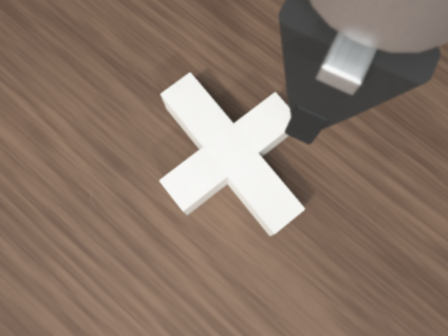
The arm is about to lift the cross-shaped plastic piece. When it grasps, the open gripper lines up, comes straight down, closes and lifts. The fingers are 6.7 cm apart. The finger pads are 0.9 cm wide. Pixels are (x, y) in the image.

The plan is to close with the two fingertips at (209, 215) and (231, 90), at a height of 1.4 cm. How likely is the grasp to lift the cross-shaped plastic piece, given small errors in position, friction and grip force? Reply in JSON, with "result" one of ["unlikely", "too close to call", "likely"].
{"result": "likely"}
